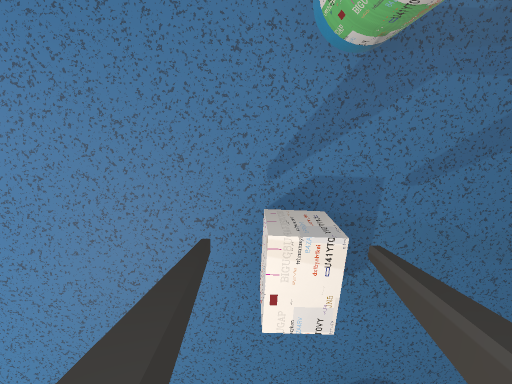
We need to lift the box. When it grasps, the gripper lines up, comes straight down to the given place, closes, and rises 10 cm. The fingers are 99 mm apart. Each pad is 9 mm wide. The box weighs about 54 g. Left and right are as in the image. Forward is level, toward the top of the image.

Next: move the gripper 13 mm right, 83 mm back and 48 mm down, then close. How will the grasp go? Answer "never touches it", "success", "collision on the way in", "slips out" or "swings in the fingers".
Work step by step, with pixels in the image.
Open fingertips: (238, 302) and (345, 305)
Their height above the table: 12 mm
Way in: clear.
Between the pads: nothing. They close 5 mm to the side of it.
Answer: never touches it

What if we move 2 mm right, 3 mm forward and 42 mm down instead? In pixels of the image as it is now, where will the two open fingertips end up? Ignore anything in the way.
(223, 216) and (346, 221)

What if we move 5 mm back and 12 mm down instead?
(214, 243) and (359, 248)
